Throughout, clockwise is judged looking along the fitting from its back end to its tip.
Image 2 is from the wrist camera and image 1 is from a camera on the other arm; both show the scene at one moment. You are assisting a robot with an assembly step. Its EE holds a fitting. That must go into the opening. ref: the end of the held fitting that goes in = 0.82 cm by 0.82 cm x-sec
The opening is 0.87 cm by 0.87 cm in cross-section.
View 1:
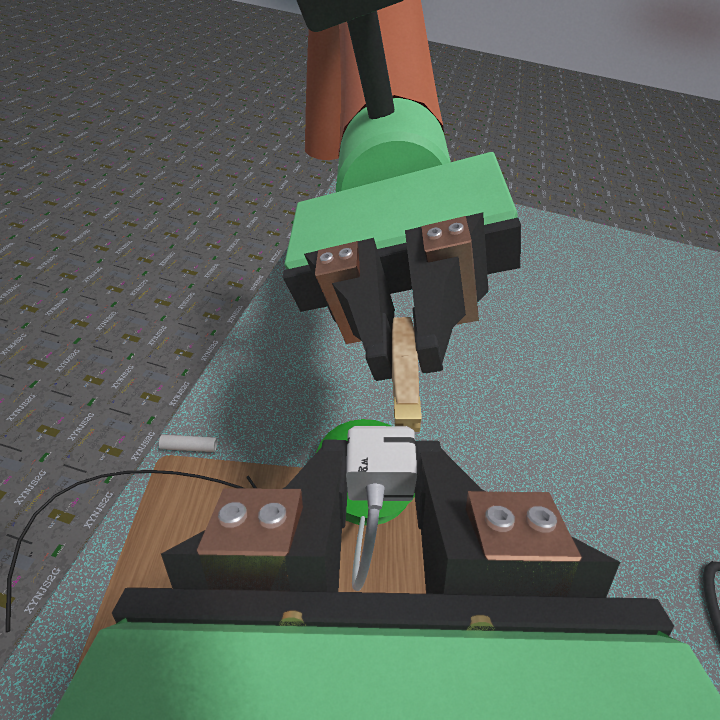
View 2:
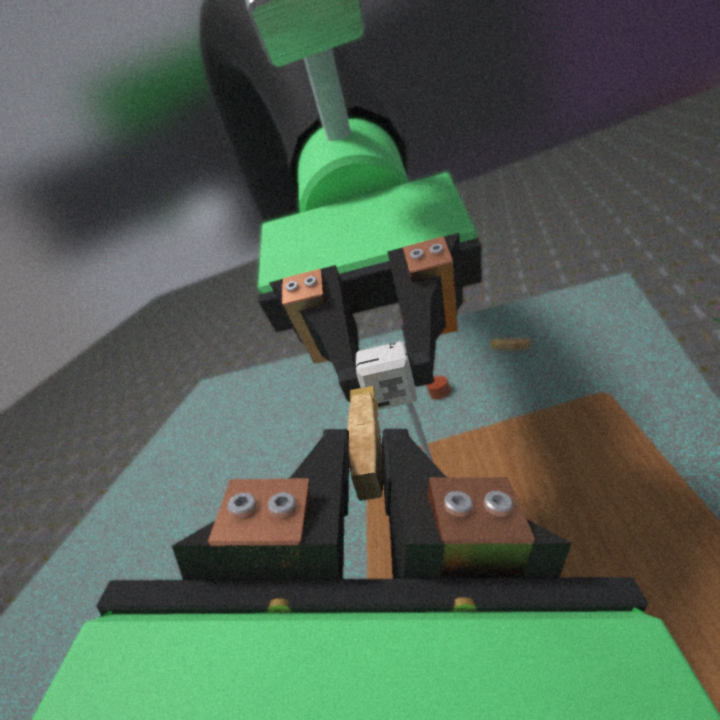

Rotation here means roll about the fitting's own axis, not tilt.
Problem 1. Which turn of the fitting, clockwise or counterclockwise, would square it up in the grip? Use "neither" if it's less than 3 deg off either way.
clockwise

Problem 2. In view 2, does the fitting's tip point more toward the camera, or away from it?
away
